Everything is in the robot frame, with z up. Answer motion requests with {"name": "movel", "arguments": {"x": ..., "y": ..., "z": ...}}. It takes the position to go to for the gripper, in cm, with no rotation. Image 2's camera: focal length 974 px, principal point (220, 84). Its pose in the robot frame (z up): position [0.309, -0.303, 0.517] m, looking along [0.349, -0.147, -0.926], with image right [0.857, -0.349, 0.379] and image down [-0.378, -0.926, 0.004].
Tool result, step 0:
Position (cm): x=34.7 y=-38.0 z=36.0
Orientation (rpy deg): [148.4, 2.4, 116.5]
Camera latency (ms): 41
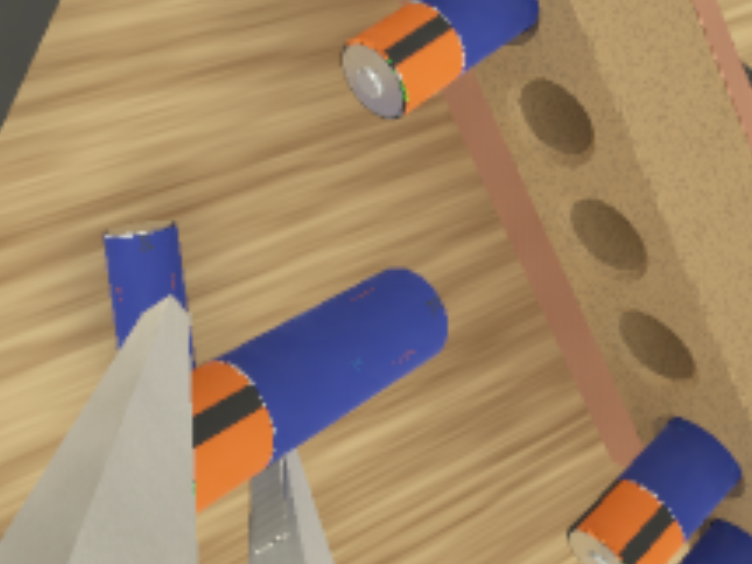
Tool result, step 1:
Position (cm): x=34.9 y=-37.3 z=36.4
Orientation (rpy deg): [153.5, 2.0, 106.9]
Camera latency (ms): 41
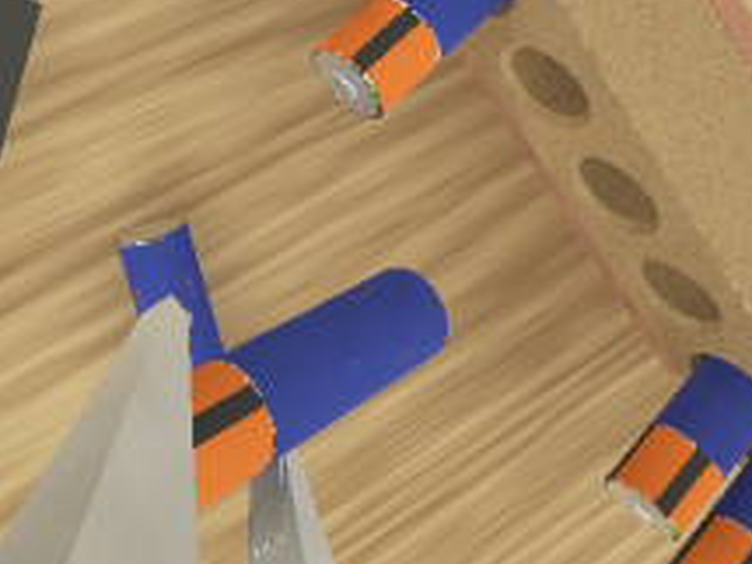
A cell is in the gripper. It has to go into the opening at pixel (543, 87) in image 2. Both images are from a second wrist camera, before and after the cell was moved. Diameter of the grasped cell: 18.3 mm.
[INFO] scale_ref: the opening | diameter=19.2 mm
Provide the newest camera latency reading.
41 ms

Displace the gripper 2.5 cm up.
{"name": "movel", "arguments": {"x": 34.9, "y": -37.3, "z": 38.9}}

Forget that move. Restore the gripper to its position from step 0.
{"name": "movel", "arguments": {"x": 34.7, "y": -38.0, "z": 36.0}}
